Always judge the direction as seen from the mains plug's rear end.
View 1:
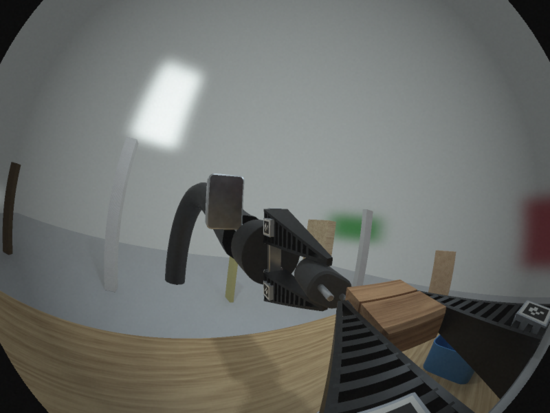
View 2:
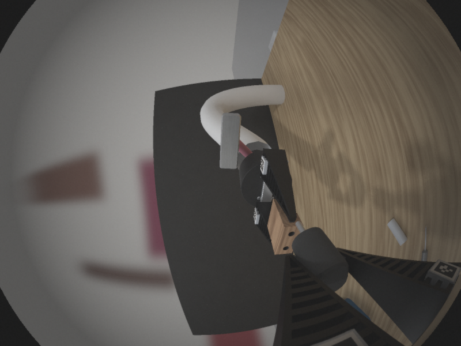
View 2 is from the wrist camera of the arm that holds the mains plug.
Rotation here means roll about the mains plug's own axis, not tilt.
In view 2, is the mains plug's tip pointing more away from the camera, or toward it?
away
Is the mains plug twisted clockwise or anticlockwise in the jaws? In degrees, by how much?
anticlockwise, 30°
